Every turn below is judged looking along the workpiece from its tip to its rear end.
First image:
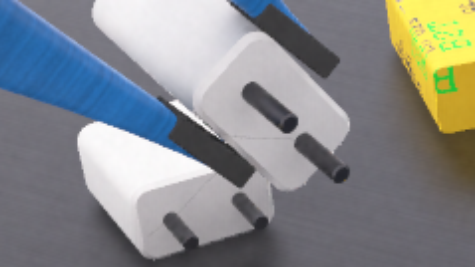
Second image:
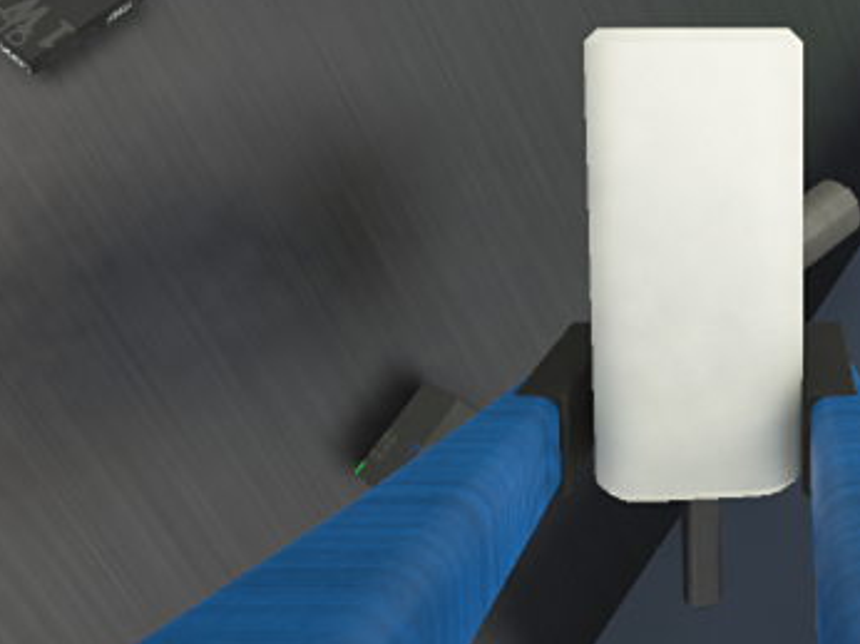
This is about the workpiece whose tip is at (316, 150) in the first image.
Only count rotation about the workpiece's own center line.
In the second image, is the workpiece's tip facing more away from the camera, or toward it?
Away
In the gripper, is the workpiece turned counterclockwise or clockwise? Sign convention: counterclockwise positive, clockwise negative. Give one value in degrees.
-5.7
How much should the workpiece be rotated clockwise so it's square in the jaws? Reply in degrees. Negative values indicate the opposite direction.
-5.7
